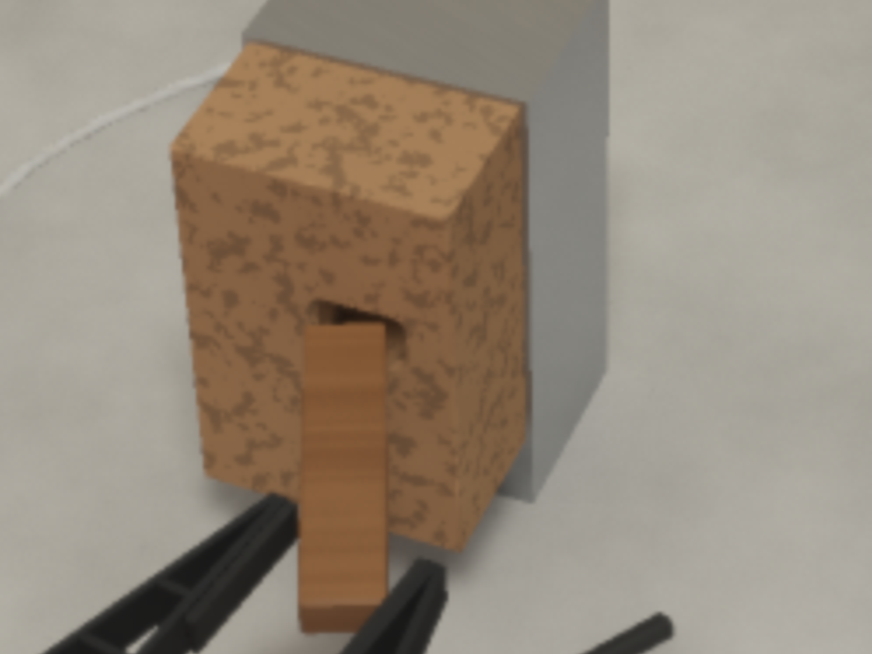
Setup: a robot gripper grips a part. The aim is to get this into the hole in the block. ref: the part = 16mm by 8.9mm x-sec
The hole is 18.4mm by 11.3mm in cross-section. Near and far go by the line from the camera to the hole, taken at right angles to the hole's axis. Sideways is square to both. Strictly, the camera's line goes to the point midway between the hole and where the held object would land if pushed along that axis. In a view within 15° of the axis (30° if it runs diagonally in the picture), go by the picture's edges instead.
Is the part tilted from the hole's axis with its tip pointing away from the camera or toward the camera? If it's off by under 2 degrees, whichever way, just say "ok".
Away
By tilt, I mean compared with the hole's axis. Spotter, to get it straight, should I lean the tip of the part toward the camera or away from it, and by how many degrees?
Toward the camera, 11.9°
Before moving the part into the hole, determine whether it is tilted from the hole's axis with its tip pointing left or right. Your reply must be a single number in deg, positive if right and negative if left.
-21.2
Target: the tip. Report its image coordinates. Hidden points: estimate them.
x=345, y=338
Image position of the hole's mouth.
x=357, y=335
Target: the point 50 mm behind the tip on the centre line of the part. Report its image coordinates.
x=344, y=522
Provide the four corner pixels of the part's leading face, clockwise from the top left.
x=308, y=325, x=381, y=323, x=382, y=350, x=309, y=352
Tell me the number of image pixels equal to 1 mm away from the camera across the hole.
3.4
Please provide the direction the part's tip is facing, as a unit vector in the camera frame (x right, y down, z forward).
[0.03, -0.61, 0.79]
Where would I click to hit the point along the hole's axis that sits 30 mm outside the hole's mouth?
x=292, y=435
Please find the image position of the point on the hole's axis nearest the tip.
x=351, y=345
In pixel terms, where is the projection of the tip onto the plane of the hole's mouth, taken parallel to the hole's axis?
x=351, y=328
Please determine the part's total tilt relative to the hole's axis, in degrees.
24.2 degrees
